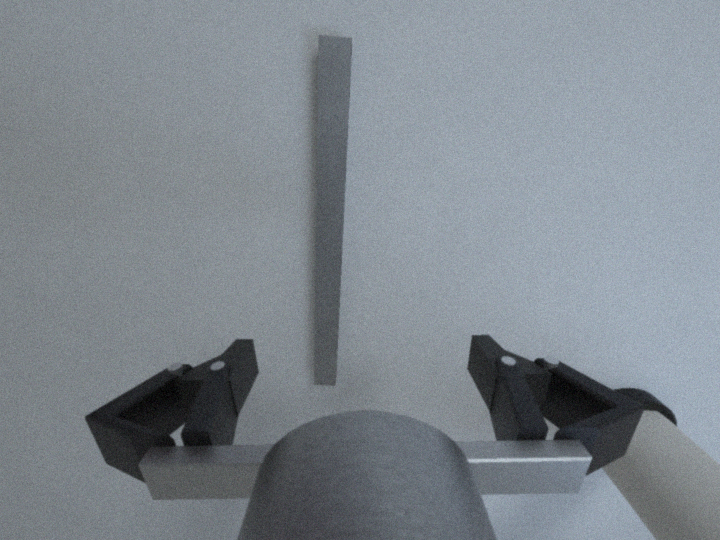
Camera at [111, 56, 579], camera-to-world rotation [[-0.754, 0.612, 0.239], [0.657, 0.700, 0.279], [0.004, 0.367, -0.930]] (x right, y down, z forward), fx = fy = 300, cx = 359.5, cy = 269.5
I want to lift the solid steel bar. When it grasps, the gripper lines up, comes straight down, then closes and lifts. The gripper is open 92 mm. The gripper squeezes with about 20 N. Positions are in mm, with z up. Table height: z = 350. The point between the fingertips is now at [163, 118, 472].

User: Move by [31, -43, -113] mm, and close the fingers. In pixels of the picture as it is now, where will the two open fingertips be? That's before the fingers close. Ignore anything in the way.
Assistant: [233, 250] and [353, 248]

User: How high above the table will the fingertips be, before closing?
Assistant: 10 mm

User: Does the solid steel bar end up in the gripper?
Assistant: Yes.
